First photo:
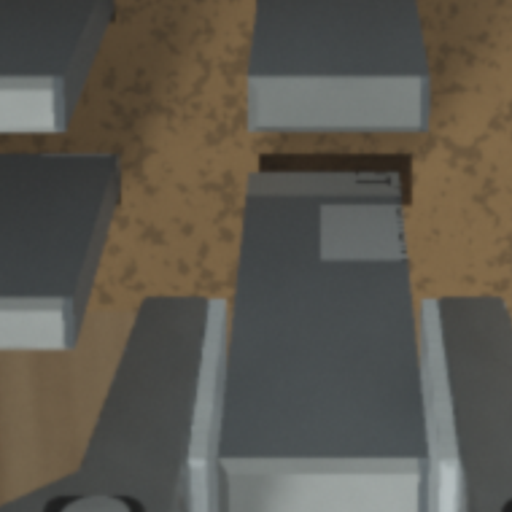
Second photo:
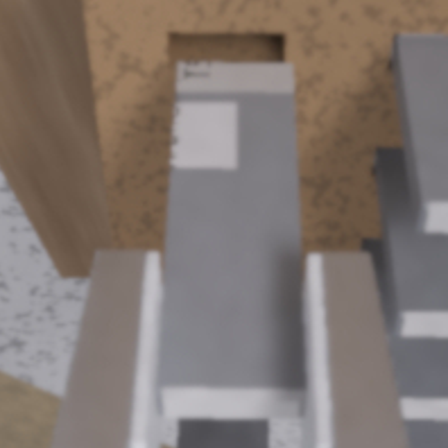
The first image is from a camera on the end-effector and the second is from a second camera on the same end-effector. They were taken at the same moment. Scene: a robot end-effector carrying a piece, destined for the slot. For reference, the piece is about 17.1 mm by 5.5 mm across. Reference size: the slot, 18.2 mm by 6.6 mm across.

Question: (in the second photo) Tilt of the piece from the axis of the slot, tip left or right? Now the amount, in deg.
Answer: 0°

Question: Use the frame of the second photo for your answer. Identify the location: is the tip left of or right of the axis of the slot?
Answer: Right

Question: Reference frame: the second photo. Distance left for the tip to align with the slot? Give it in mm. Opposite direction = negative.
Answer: 1.4

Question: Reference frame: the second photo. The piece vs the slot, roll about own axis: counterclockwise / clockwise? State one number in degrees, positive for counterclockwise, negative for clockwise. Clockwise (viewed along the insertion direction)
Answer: 0
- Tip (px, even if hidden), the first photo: (323, 191)
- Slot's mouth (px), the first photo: (335, 179)
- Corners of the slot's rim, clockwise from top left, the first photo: (258, 153), (412, 153), (412, 205), (258, 205)
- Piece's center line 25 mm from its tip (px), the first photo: (323, 292)
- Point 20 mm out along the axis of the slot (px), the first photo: (336, 255)
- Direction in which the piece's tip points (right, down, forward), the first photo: [0.00, -0.27, 0.96]
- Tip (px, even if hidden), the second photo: (235, 73)
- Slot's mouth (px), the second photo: (226, 50)
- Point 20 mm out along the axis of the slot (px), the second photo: (224, 137)
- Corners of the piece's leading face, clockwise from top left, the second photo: (184, 63), (286, 64), (285, 84), (185, 83)
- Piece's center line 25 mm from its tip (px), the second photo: (233, 190)
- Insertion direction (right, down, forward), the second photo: [0.02, -0.77, 0.64]
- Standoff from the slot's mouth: 4.8 mm
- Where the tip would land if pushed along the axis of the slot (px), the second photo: (235, 54)
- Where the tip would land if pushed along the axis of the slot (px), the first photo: (323, 174)
